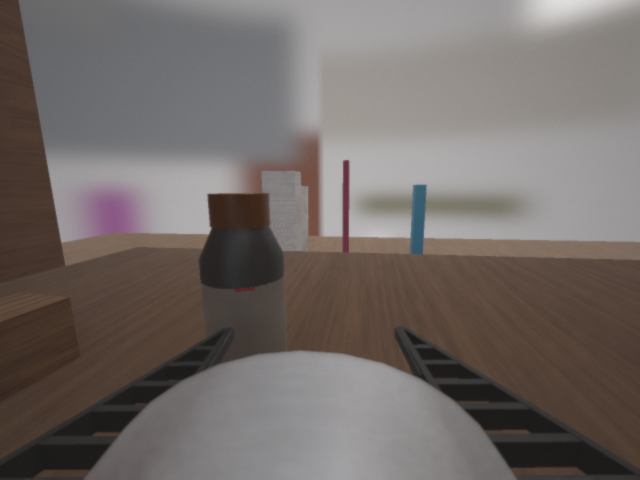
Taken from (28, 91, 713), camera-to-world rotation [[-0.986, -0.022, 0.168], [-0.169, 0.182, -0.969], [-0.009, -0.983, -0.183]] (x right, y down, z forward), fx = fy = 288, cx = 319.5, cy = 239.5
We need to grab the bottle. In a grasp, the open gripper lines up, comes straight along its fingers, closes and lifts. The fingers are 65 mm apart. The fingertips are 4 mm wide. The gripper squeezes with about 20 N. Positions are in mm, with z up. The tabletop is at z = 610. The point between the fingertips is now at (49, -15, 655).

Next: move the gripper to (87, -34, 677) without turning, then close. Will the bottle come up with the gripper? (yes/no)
yes

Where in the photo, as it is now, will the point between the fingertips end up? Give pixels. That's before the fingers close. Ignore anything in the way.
(242, 263)

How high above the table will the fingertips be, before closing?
67 mm

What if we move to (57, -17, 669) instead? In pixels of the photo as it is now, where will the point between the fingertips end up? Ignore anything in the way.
(296, 295)

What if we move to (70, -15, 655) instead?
(264, 328)

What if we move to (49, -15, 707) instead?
(312, 202)

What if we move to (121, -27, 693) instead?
(164, 231)

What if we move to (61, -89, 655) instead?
(317, 275)

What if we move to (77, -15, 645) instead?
(250, 346)

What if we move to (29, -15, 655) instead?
(364, 335)

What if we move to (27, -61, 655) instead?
(370, 293)
